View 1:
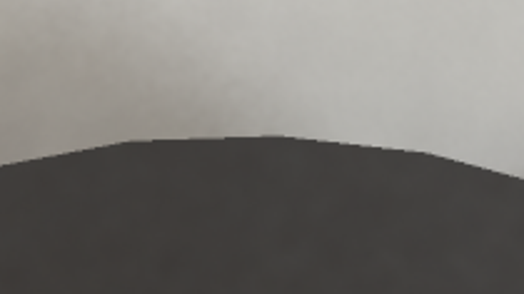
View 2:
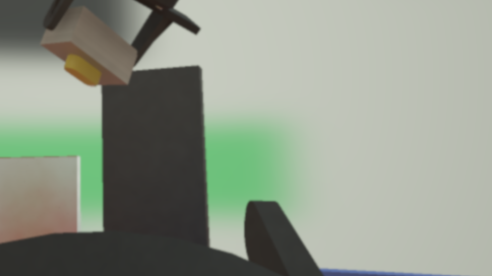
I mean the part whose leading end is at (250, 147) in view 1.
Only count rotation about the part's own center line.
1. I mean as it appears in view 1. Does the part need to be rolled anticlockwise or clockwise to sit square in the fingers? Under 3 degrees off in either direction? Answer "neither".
clockwise

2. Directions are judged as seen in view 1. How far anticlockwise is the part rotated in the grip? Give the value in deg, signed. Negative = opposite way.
12

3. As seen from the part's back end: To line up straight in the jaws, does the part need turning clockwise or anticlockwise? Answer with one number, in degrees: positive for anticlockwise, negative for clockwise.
-12

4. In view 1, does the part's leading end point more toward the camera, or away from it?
away

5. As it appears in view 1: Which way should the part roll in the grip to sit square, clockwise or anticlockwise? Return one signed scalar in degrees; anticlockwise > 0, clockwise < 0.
-12
